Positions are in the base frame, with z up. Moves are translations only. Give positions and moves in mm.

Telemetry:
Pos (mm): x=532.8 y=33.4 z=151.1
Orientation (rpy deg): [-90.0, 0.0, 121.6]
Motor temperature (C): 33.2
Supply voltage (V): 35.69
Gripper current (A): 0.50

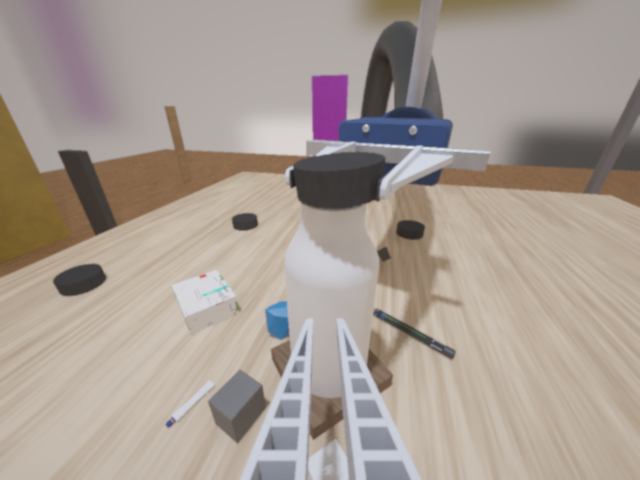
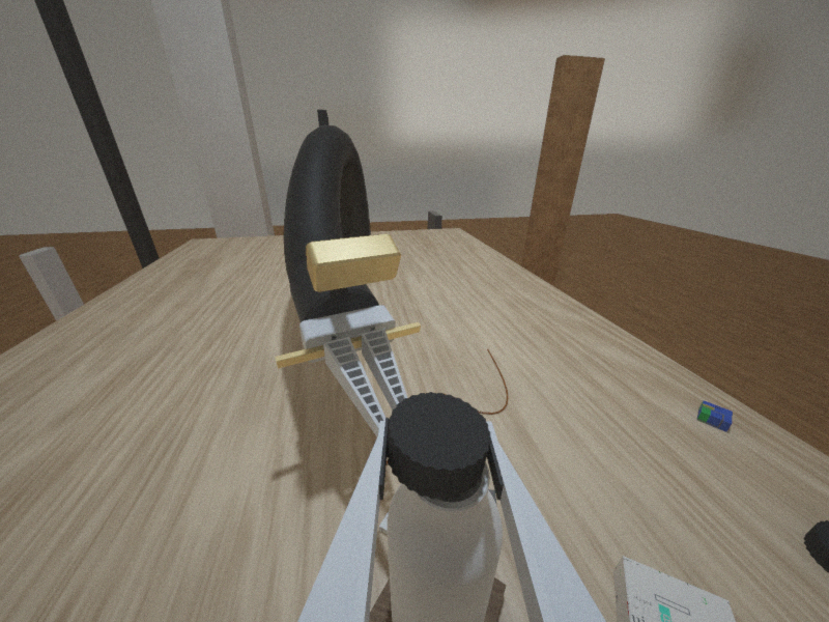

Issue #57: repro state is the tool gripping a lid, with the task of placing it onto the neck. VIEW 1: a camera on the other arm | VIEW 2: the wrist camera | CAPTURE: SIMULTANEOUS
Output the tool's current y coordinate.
33.4
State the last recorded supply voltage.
35.69 V
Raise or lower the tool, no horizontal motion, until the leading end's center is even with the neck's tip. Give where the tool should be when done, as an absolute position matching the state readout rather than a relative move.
x=532.8 y=33.4 z=146.4
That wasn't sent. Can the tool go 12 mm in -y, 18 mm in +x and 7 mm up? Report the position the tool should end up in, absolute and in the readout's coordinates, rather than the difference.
x=550.8 y=21.4 z=158.1
